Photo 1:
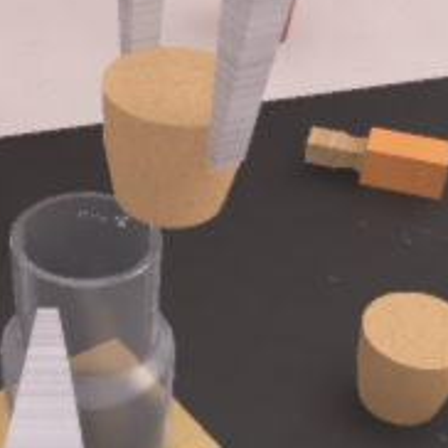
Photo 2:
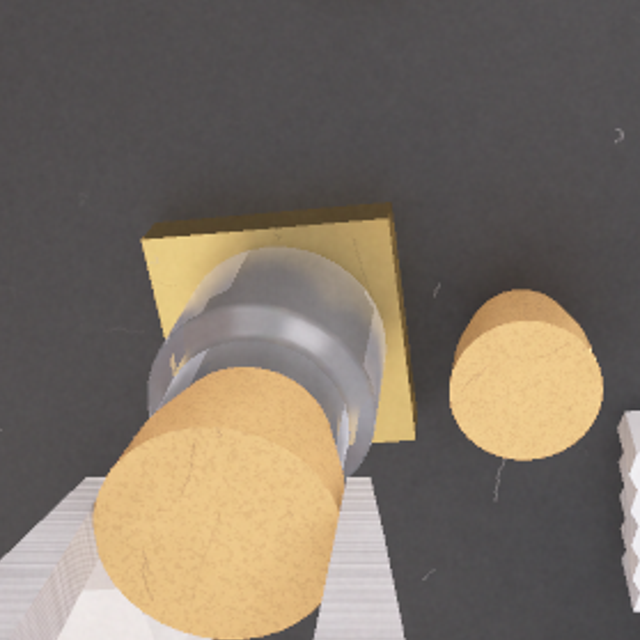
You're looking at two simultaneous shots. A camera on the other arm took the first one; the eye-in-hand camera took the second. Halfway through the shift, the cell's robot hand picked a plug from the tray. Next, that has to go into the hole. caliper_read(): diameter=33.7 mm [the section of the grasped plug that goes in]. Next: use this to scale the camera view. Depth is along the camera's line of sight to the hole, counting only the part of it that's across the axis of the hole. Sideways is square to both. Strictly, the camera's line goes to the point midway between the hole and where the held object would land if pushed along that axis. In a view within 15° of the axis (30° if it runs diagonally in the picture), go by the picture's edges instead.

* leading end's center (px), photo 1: x=169, y=193
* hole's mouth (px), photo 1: x=86, y=235
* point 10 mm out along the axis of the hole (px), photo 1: x=85, y=204
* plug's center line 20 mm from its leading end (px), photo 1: x=175, y=125
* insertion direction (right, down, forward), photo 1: [-0.03, 0.73, 0.68]
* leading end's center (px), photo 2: x=251, y=442
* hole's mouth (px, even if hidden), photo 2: x=229, y=504
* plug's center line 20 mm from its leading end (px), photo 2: x=232, y=501
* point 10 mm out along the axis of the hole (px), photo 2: x=218, y=534
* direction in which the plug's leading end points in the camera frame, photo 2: [-0.02, -0.48, 0.88]
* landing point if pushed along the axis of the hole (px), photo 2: x=262, y=410
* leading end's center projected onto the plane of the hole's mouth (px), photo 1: x=167, y=231
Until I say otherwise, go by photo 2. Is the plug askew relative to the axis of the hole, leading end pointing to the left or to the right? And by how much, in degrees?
left, 1°
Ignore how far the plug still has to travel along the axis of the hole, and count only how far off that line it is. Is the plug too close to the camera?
Yes.
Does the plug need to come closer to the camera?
No.
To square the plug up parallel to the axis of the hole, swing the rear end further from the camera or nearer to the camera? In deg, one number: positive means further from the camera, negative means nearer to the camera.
2
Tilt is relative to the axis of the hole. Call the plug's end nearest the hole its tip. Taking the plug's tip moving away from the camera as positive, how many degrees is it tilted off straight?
2°
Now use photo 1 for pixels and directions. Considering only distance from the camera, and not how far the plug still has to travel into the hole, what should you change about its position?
Move it closer to the camera
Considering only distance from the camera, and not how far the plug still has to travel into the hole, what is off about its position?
It is too far from the camera
